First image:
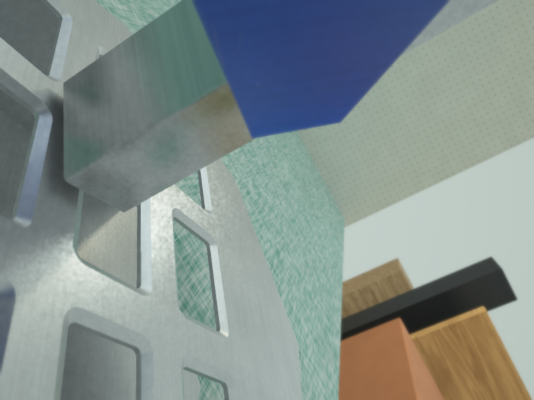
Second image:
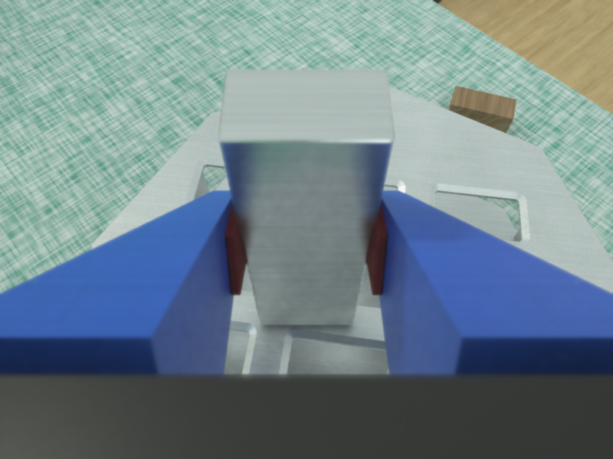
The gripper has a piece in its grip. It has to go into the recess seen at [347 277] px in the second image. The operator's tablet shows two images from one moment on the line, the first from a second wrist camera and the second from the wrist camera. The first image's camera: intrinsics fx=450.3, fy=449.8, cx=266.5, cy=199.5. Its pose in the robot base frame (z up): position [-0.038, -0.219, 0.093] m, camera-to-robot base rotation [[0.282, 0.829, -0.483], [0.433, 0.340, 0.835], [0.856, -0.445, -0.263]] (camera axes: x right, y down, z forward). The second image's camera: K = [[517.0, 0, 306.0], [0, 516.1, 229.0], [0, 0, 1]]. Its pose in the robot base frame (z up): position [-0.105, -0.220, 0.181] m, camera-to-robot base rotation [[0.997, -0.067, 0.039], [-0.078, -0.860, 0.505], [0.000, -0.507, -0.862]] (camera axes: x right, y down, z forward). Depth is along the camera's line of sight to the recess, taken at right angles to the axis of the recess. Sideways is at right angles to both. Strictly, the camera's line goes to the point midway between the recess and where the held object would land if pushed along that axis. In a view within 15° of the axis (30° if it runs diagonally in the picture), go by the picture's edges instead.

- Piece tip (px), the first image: (93, 146)
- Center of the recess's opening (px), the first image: (118, 215)
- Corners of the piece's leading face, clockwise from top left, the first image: (62, 80), (116, 121), (125, 214), (62, 180)
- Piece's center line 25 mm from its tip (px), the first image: (194, 83)
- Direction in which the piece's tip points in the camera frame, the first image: [-0.86, 0.45, 0.26]
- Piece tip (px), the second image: (306, 299)
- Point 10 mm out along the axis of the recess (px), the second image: (350, 262)
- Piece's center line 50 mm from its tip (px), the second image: (306, 202)
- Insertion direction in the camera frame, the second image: [0.00, 0.51, 0.86]
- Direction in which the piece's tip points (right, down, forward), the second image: [0.00, 0.51, 0.86]
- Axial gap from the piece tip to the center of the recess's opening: 2 mm
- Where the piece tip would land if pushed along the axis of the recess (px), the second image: (306, 302)
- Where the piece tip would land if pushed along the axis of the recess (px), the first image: (86, 151)

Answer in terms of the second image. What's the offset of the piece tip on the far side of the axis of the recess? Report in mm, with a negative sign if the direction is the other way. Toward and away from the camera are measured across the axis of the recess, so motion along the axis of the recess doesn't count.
-9

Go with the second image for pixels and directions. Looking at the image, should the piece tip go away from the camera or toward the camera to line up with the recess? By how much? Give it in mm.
Away, 9 mm

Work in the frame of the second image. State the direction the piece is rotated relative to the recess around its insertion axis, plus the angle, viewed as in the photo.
counterclockwise, 8°

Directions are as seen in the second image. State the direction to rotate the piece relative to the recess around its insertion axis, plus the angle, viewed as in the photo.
clockwise, 8°

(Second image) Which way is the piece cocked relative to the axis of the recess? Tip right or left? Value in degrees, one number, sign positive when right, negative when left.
0
